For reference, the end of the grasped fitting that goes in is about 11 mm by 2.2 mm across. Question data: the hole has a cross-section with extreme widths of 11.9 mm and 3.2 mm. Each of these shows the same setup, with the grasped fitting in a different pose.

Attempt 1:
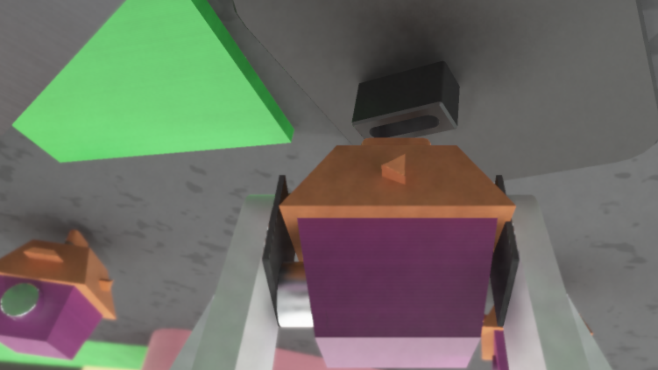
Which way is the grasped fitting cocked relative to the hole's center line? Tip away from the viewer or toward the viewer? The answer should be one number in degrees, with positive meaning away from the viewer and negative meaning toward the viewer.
-1
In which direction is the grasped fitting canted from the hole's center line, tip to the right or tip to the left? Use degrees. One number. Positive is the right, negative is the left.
-6
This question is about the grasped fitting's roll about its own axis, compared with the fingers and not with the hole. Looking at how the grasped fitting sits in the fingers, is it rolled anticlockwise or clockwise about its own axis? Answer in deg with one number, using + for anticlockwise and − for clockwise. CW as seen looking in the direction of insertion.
0
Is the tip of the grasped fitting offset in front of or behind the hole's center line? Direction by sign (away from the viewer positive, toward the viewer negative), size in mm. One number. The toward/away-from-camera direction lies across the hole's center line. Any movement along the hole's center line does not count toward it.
2.0
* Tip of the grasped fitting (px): (396, 141)
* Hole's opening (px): (403, 127)

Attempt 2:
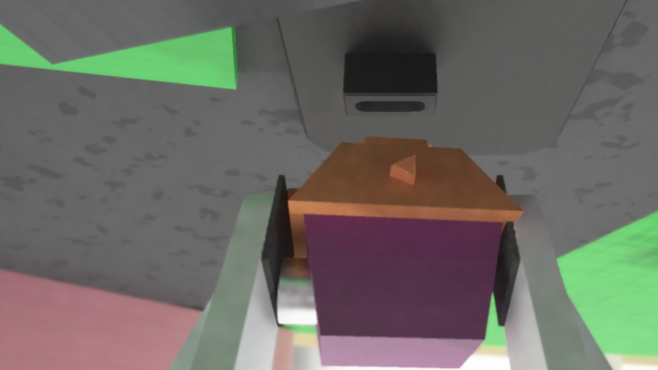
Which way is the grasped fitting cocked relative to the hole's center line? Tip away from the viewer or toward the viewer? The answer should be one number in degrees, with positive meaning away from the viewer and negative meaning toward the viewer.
4
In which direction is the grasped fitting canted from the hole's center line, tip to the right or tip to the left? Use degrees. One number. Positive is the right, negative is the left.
0
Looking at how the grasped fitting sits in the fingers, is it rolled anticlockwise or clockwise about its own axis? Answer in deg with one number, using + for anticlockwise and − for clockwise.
-5
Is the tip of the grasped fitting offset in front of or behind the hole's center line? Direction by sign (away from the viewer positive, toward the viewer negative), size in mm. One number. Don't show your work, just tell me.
-2.4
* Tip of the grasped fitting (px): (395, 141)
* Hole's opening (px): (390, 106)

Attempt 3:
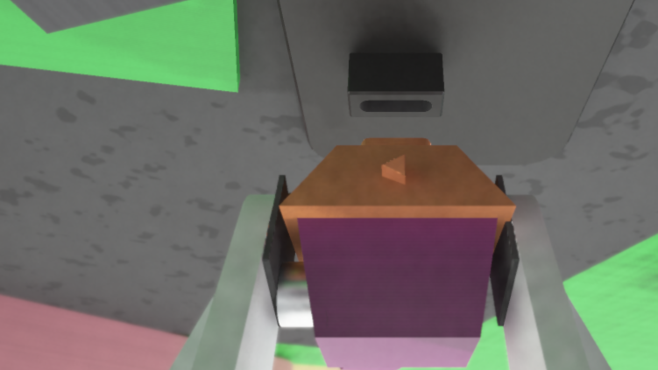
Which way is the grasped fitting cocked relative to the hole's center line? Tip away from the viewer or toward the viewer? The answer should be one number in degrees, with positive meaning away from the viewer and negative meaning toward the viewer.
0
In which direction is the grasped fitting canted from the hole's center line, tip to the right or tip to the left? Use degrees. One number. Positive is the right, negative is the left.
0
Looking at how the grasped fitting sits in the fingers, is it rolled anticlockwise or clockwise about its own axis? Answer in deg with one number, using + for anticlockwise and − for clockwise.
0
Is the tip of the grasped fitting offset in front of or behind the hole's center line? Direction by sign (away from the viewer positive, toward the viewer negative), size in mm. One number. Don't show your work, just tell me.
0.0
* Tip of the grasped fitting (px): (396, 141)
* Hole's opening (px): (395, 106)

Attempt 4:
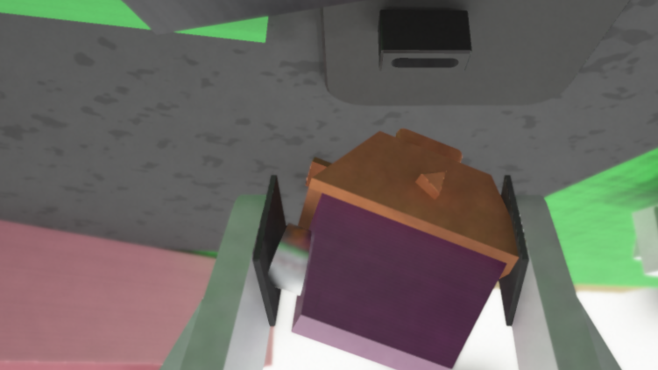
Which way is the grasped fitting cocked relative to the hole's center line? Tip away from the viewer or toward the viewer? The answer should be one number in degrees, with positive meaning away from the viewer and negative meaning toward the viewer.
8
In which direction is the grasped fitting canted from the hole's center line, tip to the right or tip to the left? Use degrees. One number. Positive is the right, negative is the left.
18
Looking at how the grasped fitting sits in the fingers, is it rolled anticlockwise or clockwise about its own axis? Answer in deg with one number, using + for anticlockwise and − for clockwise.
-14
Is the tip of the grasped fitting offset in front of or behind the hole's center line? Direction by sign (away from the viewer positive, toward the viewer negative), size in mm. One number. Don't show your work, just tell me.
-4.6
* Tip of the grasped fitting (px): (430, 142)
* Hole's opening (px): (424, 62)
